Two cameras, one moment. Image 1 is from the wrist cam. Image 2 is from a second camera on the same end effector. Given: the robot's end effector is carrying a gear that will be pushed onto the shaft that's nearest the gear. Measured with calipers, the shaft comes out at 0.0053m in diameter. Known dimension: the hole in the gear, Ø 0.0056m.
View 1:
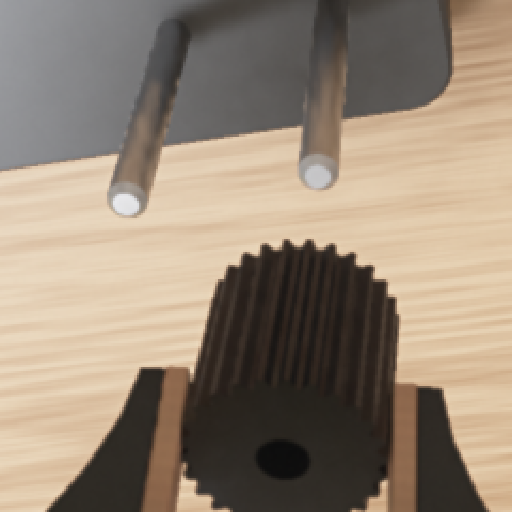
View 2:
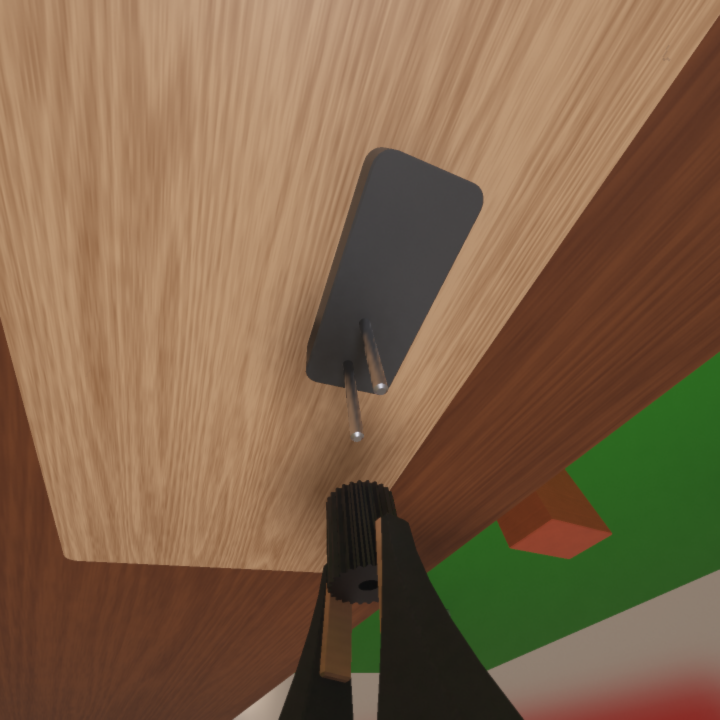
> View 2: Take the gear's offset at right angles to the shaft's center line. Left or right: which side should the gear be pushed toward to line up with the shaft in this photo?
right

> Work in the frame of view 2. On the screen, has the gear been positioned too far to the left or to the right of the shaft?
It has been positioned too far to the left.

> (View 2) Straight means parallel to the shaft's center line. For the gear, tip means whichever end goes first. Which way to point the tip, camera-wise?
Toward the camera.

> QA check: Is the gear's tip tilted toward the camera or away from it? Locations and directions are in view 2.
The tip is tilted 3° away from the camera.

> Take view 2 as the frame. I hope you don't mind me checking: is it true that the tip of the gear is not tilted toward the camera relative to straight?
Yes

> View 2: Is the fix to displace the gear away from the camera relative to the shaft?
Yes

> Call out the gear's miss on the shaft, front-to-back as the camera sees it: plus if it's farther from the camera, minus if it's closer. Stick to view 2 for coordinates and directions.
-1.5 mm
